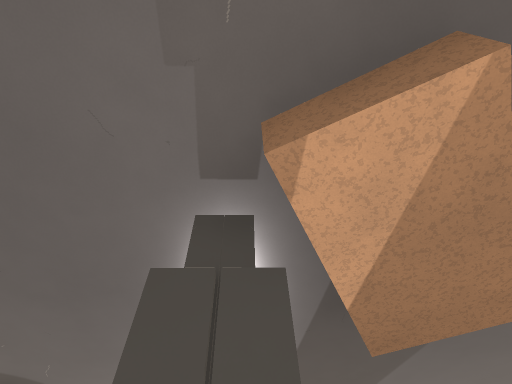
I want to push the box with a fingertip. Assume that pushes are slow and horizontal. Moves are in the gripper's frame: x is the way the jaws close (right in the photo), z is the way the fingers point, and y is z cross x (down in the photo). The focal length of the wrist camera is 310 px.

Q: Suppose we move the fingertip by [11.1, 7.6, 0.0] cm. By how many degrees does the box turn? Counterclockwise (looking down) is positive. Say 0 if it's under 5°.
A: 19

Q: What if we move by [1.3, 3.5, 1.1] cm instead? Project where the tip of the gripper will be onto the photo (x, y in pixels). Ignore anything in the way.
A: [251, 258]
